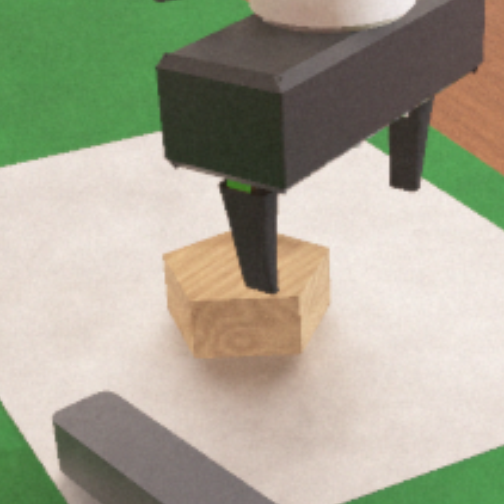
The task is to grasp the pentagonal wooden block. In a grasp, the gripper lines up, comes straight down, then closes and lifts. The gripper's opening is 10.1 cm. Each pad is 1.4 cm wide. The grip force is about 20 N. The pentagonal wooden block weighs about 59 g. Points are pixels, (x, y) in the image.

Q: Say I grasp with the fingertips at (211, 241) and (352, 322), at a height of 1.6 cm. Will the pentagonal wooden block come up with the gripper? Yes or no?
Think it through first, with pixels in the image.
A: Way in: clear.
The fingers overlap it by 1.1 cm from their tips.
Width at the pads: 6.1 cm
Once gripped, the pads press on it about 20° from head-on.
Weight: about 59 g
Center of mass: (247, 291), 1.4 cm horizontally from the middle of where it's gripped
The pads can hold that.
Answer: Yes
